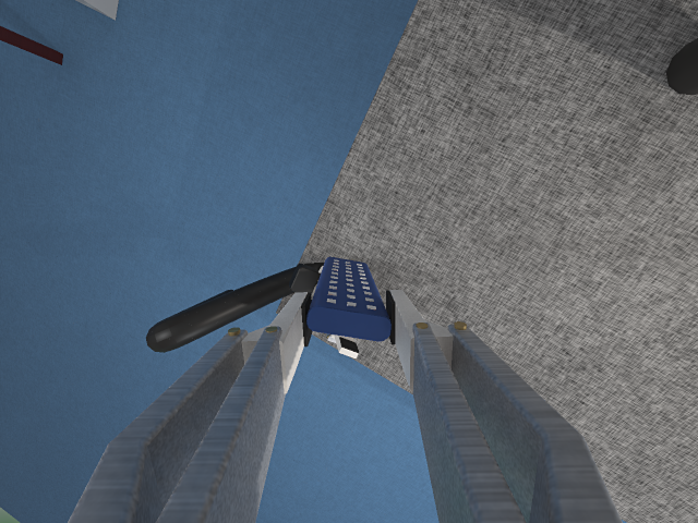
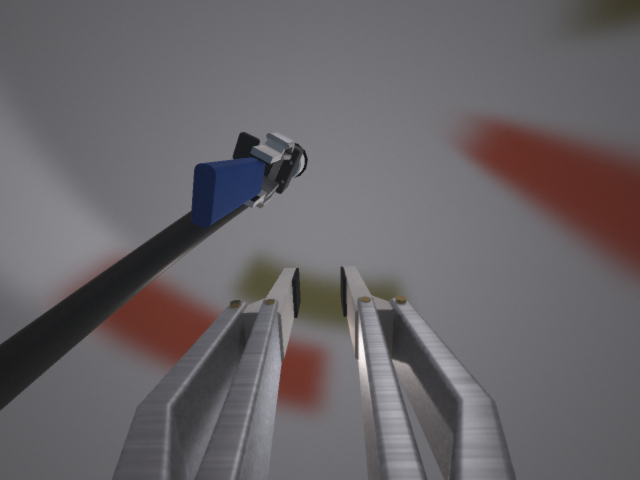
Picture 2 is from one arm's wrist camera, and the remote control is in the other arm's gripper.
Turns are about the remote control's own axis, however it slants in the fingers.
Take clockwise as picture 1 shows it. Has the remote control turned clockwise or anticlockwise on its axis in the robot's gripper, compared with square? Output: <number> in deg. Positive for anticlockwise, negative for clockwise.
-12
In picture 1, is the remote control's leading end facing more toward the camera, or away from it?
Away
